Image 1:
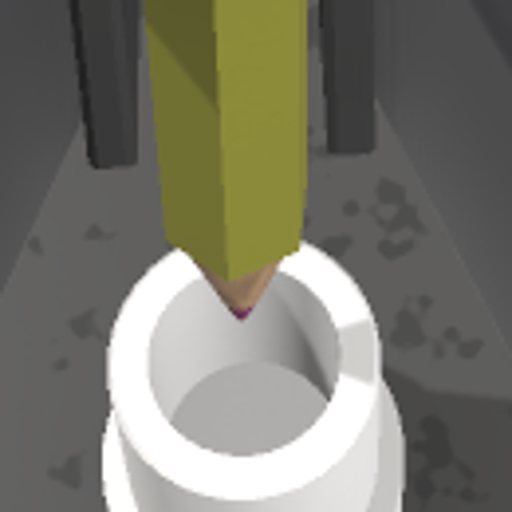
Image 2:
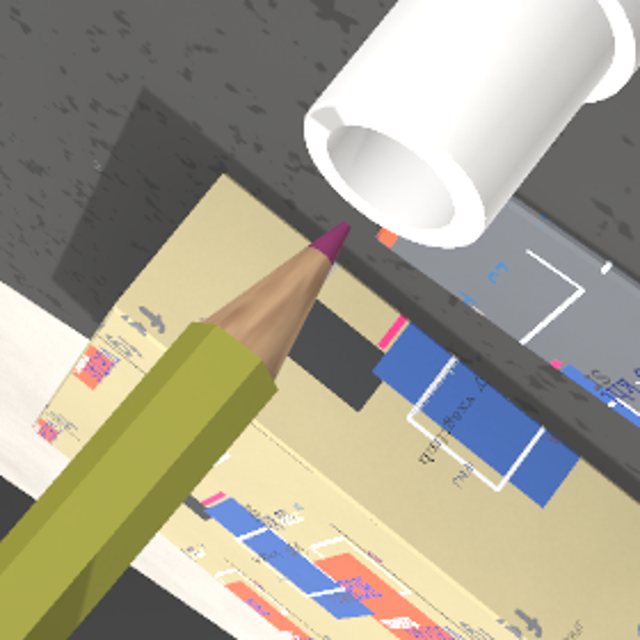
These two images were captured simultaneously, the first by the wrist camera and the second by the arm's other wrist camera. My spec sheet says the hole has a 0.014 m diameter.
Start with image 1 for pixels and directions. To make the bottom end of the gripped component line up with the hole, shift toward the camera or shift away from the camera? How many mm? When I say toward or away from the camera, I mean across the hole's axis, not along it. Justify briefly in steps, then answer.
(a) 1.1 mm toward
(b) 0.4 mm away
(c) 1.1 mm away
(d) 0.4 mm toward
Image 1: leading end at (241, 313), hole at (244, 358)
Image 2: leading end at (346, 225), hole at (389, 178)
Let g be the gap along the axis, d the offset away from image 1's camera, and s the offset to the right in image 1
s ≈ 0.1 mm
In image 1 it looks 3.0 mm out along the axis: 0.33 g + 0.94 d = 3.0
In image 2 it looks 5.7 mm out along the axis: 0.89 g + 0.43 d - 0.1 s = 5.7
Solving: g = 5.9 mm, d = 1.1 mm
=> a
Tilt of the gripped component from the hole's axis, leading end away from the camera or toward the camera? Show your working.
If it were straight, the gripped component would be seen about 20° from end-on
It's seen about 24° from end-on
Its back end leans 24 - 20 = 4° away from the camera, so its leading end points toward the camera
=> Toward
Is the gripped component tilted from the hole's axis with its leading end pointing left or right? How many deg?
Left, 1°
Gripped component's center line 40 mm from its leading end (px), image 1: (229, 32)
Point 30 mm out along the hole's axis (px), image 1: (228, 193)
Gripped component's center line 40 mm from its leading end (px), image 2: (70, 546)
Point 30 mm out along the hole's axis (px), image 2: (196, 419)
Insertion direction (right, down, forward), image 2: [0.63, -0.75, 0.18]
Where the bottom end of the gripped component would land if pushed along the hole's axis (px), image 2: (382, 180)
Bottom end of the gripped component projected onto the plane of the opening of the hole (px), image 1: (244, 342)
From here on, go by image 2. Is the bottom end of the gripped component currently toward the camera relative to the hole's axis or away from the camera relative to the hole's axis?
Away
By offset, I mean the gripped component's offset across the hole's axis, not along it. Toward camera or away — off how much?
1.1 mm away from the camera.
